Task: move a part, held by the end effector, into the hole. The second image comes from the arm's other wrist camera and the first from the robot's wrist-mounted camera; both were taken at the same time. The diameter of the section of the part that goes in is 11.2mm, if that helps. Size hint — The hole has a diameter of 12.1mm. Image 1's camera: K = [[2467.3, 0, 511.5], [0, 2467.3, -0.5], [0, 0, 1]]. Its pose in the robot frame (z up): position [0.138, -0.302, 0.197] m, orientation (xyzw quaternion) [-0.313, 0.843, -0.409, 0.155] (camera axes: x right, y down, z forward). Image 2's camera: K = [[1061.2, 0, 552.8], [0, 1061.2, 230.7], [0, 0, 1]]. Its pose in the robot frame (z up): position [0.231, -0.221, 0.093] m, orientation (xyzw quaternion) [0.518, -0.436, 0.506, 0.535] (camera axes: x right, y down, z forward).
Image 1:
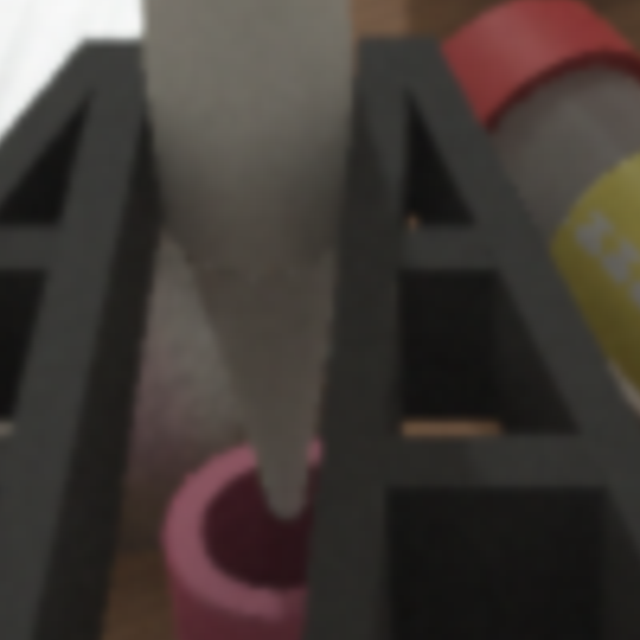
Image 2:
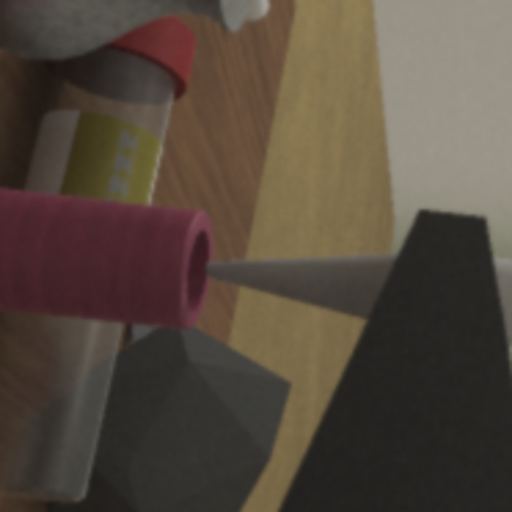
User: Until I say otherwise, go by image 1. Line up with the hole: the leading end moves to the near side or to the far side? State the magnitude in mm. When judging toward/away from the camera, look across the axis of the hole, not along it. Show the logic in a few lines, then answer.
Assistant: Image 1: leading end at (286,505), hole at (282,524)
Image 2: leading end at (207,269), hole at (198,270)
Let g be the gap along the axis, d the offset away from image 1's camera, and s the offset to the right in image 1
s ≈ 0.4 mm
In image 1 it looks 1.3 mm out along the axis: 0.65 g + 0.76 d = 1.3
In image 2 it looks 1.3 mm out along the axis: 0.97 g + 0.15 d + 0.18 s = 1.3
Solving: g = 1.2 mm, d = 0.7 mm
So: near side, 0.7 mm

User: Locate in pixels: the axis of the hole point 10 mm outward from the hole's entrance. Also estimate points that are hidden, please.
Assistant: (274,430)

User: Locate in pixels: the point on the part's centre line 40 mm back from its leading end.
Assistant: (251,83)

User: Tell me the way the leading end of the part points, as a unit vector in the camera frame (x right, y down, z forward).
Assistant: [0.00, 0.79, 0.61]

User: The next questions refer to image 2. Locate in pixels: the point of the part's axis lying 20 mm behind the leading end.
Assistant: (345,284)

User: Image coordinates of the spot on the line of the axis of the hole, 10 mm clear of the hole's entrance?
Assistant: (267,278)

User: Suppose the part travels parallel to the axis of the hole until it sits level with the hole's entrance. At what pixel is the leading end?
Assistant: (199,268)

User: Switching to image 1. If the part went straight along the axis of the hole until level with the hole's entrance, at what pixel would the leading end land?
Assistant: (287,515)
